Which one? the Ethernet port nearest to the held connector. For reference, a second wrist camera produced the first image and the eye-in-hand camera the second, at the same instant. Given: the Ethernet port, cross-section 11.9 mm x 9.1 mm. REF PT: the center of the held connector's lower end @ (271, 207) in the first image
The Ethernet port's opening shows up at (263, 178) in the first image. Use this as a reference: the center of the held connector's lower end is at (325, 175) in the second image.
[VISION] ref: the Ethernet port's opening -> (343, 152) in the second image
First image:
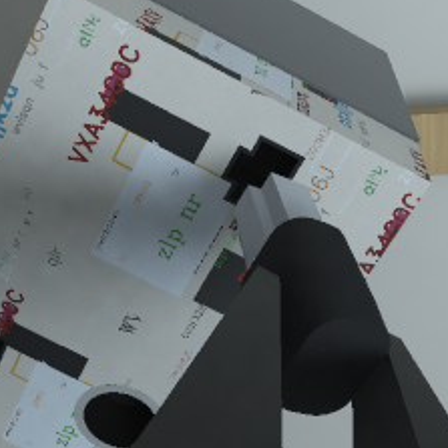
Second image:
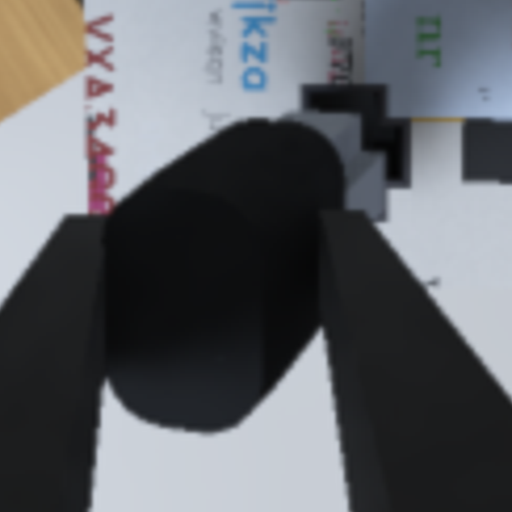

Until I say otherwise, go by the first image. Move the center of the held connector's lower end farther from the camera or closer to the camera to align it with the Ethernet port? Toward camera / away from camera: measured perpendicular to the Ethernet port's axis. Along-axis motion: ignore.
Closer
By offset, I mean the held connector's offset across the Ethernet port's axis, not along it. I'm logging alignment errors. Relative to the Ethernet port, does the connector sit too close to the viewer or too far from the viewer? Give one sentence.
It sits too far from the viewer.
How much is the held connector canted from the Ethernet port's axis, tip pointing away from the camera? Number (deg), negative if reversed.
-7
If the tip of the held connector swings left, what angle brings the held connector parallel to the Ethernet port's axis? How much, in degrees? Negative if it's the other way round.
-14
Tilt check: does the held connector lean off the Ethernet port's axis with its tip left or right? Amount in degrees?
Left, 14 deg
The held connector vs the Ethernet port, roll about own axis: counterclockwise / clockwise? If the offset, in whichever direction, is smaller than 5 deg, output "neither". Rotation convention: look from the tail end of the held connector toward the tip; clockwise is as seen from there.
neither
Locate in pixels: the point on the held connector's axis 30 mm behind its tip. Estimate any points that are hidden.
(318, 334)
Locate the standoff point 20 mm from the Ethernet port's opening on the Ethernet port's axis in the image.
(258, 234)
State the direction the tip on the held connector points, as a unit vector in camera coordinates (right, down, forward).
[-0.25, -0.46, 0.85]
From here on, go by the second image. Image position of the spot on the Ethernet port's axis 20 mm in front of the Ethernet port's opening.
(348, 214)
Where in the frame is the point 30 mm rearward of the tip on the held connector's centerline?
(213, 279)
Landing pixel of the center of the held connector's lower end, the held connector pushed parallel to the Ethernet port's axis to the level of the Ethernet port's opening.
(324, 150)
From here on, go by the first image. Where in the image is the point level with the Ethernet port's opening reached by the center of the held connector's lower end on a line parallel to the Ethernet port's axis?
(272, 184)
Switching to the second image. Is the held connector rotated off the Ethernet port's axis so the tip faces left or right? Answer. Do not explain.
Right
